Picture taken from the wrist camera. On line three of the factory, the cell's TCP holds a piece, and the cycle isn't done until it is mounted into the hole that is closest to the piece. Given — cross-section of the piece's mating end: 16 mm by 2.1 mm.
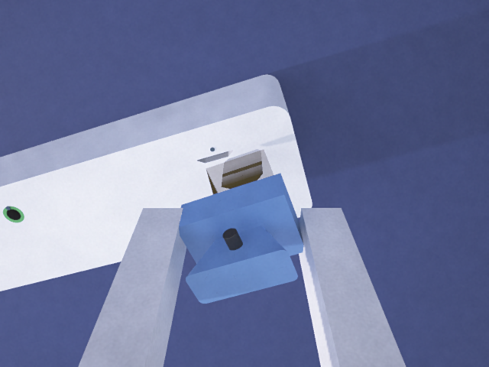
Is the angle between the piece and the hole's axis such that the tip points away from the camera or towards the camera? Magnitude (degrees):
towards, 0.2 deg
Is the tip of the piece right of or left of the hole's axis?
right
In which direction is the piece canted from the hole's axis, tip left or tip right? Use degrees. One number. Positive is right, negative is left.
+0.5
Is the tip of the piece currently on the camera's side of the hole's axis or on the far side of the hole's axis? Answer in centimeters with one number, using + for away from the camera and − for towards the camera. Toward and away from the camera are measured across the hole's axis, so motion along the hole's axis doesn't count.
-0.5
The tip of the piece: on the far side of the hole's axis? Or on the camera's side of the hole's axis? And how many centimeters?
camera's side, 0.5 cm
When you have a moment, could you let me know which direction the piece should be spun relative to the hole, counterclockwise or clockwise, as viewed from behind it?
Clockwise
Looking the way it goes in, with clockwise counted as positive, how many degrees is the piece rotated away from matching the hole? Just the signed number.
-3.6
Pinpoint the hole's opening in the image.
[215, 157]
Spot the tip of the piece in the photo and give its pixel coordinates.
[243, 155]
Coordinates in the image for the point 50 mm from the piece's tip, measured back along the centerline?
[242, 234]
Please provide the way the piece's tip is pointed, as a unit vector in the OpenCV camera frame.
[0.01, -0.51, 0.86]
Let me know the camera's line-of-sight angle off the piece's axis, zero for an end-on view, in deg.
27.2 deg
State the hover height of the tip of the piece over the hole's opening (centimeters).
0.6 cm
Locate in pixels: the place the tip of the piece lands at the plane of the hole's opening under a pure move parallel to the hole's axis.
[243, 149]
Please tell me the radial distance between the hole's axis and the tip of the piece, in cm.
1.2 cm
